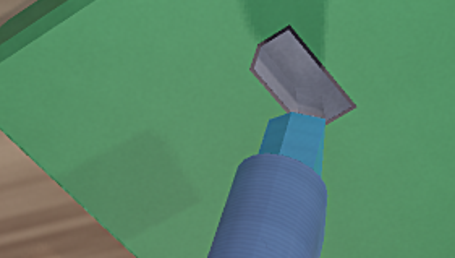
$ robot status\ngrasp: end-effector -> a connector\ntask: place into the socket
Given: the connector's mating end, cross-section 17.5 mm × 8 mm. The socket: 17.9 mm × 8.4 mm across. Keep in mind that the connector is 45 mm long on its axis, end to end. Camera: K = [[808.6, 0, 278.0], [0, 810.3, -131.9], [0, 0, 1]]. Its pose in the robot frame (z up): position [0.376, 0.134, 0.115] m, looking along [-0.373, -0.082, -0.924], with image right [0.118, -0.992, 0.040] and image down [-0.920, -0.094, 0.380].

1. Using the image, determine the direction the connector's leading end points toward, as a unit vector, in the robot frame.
[0.22, -0.26, -0.94]
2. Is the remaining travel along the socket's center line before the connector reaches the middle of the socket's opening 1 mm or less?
no
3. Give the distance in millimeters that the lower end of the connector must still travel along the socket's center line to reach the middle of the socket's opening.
11.9 mm
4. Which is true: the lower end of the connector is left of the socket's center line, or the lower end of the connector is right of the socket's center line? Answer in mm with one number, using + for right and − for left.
-1.4
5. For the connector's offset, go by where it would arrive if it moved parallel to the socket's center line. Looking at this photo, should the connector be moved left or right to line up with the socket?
It should be moved right.
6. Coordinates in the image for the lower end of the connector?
[295, 151]
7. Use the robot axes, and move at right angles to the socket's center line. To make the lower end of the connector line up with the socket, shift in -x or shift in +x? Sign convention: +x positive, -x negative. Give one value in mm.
+3.3
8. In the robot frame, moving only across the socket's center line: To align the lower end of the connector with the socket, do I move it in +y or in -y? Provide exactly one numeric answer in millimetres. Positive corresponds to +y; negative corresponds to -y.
-0.8
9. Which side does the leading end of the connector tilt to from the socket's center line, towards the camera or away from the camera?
towards
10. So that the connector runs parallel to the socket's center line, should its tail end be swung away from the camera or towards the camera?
towards
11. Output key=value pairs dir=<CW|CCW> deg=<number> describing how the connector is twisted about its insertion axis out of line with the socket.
dir=CW deg=37
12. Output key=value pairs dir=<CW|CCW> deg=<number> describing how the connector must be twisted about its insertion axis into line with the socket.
dir=CCW deg=37
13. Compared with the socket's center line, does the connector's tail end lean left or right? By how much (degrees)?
left, 17°
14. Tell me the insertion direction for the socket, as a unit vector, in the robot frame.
[0.00, 0.00, -1.00]
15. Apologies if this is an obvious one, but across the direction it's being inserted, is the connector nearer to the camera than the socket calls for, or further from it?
further
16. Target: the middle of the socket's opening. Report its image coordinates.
[298, 82]
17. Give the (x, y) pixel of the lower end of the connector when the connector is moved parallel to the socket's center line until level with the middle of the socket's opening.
[291, 98]
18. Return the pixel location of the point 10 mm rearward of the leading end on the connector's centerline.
[279, 212]
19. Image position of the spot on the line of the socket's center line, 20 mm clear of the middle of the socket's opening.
[308, 175]
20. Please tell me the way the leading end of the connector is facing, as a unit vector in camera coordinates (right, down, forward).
[0.24, -0.54, 0.81]
